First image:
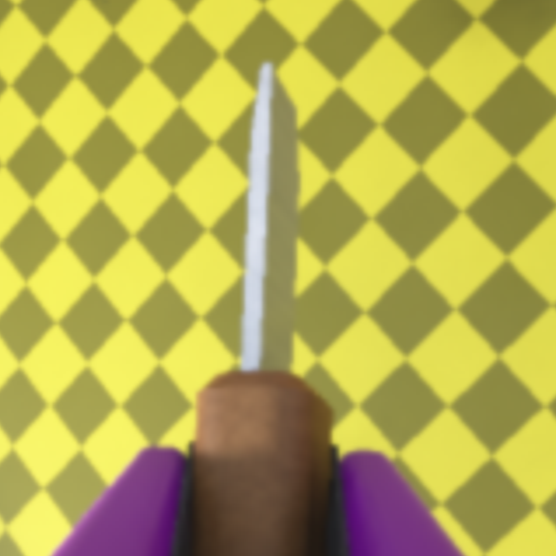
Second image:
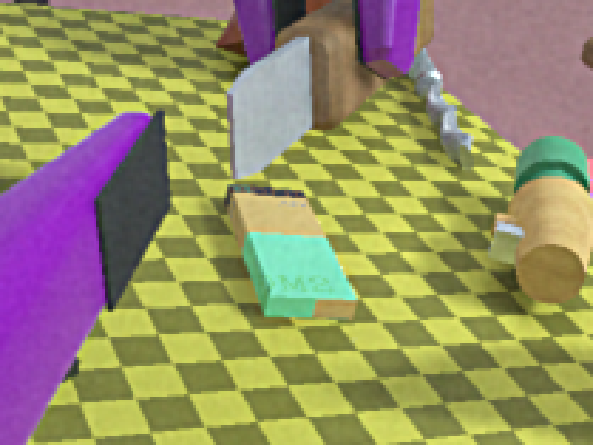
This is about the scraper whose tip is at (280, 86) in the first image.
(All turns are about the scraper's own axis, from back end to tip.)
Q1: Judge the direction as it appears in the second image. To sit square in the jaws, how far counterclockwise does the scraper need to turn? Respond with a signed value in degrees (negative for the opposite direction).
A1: +13
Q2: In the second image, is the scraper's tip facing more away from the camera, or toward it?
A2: toward
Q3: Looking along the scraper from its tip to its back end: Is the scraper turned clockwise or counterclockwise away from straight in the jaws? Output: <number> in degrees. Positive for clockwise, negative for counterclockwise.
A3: +13
